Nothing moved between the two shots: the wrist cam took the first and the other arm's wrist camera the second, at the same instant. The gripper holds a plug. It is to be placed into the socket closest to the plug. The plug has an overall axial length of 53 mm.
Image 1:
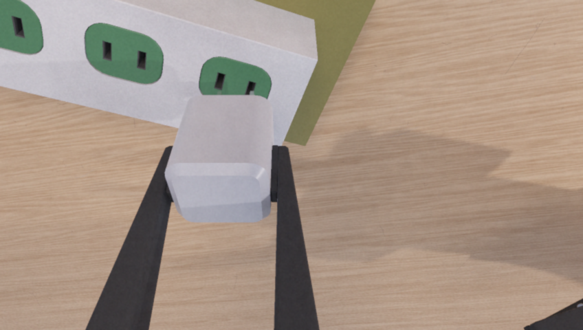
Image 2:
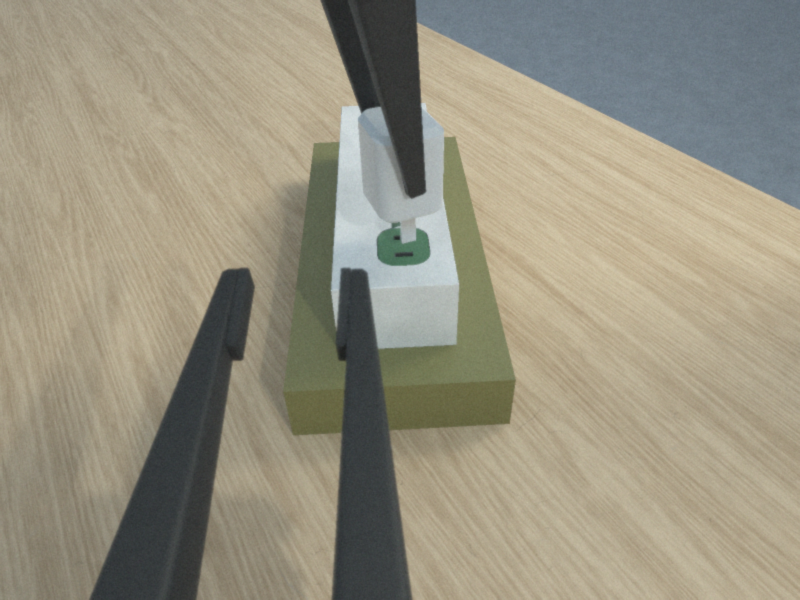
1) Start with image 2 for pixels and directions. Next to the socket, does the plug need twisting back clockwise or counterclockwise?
clockwise

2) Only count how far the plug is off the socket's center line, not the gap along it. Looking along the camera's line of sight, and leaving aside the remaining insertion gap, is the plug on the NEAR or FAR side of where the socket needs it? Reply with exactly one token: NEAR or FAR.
NEAR

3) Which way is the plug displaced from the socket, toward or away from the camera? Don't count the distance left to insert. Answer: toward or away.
toward
